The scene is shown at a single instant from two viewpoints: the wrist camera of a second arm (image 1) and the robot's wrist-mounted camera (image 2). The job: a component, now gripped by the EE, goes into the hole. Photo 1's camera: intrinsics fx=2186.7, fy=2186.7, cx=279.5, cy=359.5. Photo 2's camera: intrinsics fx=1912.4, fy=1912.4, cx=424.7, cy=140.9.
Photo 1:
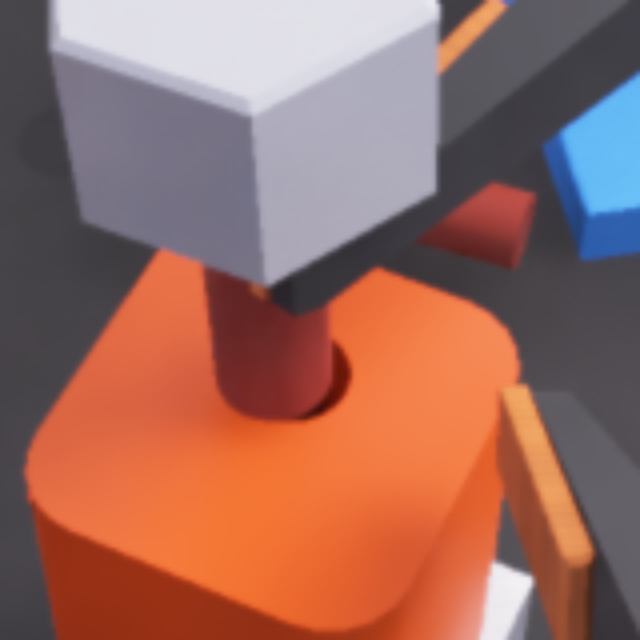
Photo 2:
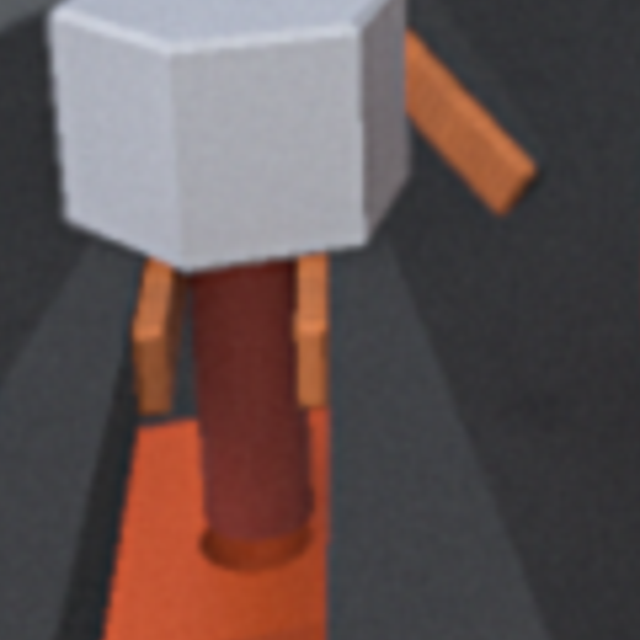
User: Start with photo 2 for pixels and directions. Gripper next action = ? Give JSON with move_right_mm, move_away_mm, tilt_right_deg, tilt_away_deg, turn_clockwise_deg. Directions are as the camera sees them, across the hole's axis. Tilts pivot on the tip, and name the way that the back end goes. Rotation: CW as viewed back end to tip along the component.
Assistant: {"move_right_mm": -0.4, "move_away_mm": -1.3, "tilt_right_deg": -1, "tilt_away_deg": -2, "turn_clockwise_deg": 0}
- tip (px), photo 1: (273, 373)
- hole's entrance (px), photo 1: (292, 373)
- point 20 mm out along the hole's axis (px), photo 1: (289, 153)
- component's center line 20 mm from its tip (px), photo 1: (254, 152)
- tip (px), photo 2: (259, 509)
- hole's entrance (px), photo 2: (255, 538)
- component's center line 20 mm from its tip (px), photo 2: (243, 223)
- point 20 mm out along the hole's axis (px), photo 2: (231, 256)
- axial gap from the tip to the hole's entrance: 1.3 mm
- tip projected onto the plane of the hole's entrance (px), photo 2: (260, 526)
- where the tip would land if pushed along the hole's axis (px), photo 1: (274, 385)

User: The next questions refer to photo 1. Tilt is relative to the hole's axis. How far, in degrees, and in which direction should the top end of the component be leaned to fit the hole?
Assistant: 2° to the right

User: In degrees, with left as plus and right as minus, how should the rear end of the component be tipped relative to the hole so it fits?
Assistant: -2°
